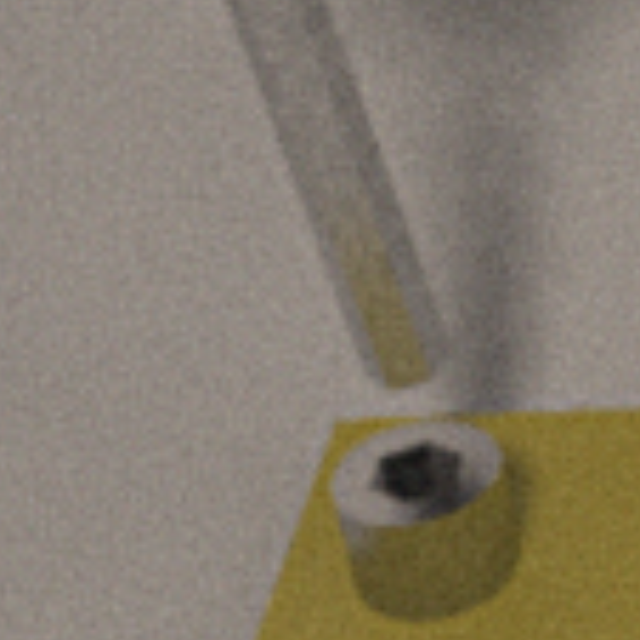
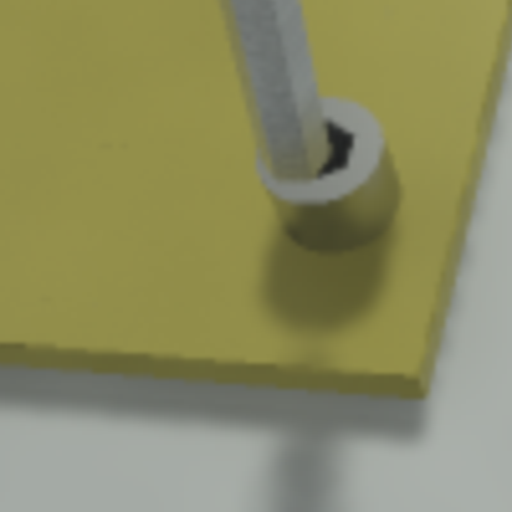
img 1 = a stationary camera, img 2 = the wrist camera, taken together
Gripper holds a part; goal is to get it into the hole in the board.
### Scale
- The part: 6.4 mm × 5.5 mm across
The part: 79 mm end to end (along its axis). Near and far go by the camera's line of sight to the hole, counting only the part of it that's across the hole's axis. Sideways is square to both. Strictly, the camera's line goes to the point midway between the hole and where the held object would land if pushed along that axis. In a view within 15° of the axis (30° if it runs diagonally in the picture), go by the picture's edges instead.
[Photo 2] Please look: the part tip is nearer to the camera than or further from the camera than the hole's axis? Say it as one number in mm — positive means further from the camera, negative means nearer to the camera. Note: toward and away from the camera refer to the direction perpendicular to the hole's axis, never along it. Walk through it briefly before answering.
Photo 2: tip at (295,157), hole at (319,149)
Photo 1: tip at (411,369), hole at (416,471)
Let g be the gap along the axis, d the offset away from photo 2's camera, and s the offset to the right in photo 2
s ≈ -2.2 mm
In photo 2 it looks 0.1 mm out along the axis: 0.62 g + 0.79 d + 0.01 s = 0.1
In photo 1 it looks 7.1 mm out along the axis: 0.81 g - 0.57 d - 0.13 s = 7.1
Solving: g = 5.5 mm, d = -4.2 mm
Answer: -4.2

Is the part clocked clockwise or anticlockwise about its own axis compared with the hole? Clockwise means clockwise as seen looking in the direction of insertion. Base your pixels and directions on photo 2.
clockwise

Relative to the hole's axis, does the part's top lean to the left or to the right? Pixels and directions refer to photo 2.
right

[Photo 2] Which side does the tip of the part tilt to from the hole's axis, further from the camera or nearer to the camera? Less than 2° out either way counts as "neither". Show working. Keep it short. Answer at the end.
If it were straight, the part would be seen about 38° from end-on
It's seen about 32° from end-on
Its top leans 38 - 32 = 6° nearer to the camera, so its tip points further from the camera
Answer: further

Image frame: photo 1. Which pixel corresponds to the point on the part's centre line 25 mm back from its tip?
(300,67)

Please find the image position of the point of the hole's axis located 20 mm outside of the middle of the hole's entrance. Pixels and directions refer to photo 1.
(363,238)

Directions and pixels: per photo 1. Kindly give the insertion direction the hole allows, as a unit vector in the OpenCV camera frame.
[0.09, 0.85, 0.52]

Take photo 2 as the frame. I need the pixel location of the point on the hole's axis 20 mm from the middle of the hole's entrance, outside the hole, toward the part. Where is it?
(265,17)

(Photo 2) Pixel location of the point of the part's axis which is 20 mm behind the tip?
(266,32)

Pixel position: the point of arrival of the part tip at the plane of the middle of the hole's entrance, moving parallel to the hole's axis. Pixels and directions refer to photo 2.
(310,191)

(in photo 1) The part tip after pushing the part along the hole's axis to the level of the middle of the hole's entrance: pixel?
(425,431)

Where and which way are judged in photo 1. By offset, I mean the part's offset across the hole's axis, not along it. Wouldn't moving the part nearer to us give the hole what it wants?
Yes

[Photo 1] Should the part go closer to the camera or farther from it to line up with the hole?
Closer
